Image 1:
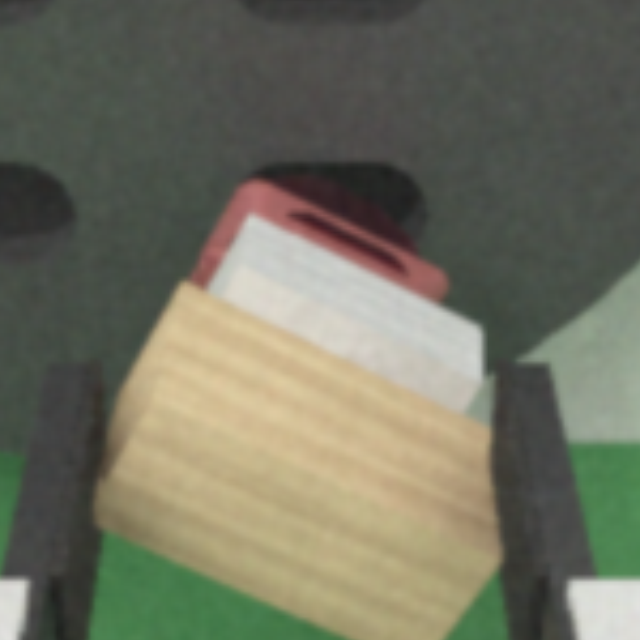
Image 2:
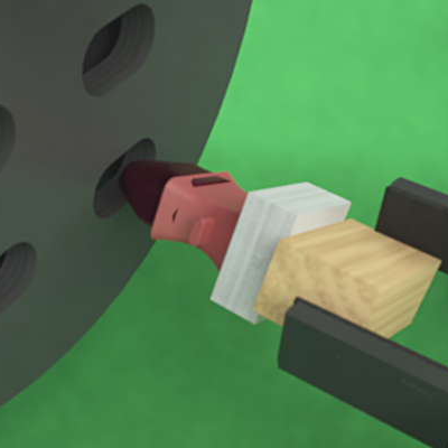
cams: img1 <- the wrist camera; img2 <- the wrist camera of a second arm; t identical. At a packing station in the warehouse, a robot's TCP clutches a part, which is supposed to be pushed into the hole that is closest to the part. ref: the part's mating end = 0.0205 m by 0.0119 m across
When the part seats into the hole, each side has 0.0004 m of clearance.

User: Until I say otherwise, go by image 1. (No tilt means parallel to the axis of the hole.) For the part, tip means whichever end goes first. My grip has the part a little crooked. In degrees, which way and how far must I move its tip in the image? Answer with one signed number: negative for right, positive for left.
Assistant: 4°
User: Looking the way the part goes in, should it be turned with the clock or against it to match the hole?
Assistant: Against it
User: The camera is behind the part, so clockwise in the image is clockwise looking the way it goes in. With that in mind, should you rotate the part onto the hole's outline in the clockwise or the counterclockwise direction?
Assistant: Rotate it in the counterclockwise direction.
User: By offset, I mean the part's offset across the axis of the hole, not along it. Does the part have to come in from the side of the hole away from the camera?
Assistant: No
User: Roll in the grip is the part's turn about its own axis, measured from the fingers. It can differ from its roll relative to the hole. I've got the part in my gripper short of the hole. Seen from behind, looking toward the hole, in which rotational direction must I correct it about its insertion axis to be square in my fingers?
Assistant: Counter-clockwise
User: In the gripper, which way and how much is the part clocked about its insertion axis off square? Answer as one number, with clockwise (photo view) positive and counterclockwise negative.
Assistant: 27°
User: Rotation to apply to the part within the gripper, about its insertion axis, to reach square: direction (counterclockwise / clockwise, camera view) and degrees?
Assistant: counterclockwise, 27°
